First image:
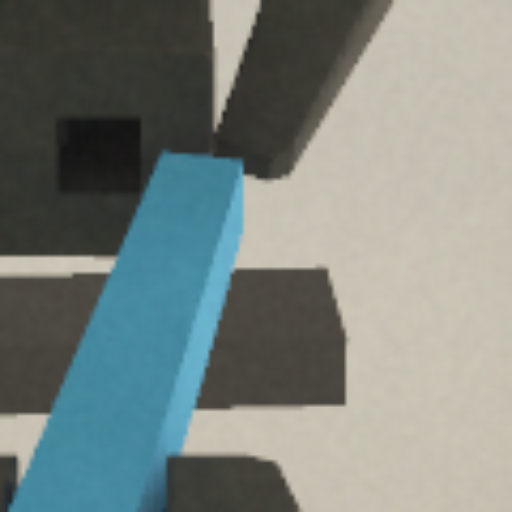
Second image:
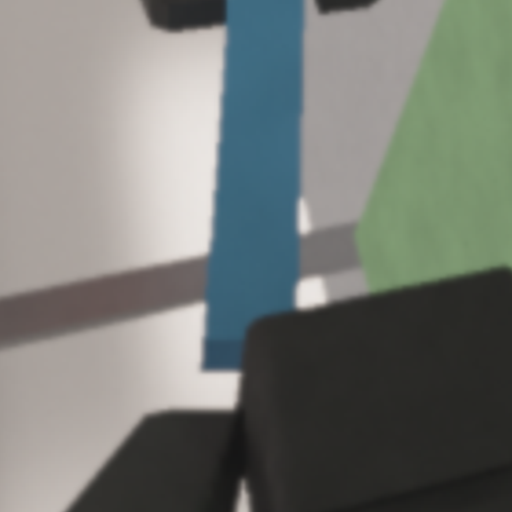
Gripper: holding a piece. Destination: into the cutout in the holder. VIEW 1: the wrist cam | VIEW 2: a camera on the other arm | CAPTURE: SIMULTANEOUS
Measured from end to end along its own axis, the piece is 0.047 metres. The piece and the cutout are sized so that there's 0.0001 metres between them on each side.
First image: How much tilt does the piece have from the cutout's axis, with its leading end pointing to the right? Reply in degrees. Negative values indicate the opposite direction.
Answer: 12
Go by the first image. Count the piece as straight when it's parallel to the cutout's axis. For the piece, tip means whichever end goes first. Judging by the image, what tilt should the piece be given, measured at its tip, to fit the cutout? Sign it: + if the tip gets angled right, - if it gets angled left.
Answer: -12°
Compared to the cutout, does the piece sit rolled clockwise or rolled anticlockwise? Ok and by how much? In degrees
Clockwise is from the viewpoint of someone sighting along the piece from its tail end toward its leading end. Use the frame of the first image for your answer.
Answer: 0 deg
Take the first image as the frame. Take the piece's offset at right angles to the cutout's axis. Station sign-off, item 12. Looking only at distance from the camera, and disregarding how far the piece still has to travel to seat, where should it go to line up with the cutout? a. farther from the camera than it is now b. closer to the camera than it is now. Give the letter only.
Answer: b
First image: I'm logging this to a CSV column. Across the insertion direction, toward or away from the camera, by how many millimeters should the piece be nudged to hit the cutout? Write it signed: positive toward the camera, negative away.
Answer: 2.5
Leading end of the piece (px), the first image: (202, 193)
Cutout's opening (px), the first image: (98, 156)
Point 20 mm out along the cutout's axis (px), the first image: (85, 286)
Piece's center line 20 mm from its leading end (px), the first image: (154, 330)
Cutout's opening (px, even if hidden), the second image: (369, 338)
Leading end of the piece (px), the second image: (247, 356)
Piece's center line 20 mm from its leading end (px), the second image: (258, 128)
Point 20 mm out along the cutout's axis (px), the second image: (320, 113)
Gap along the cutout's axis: 1.5 mm
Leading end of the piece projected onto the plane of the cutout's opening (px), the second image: (250, 375)
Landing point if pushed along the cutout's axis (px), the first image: (202, 184)
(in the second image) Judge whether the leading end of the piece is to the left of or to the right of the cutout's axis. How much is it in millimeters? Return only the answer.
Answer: 9.5 mm left
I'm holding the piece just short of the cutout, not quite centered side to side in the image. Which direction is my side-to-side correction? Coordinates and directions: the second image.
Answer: Rightward.
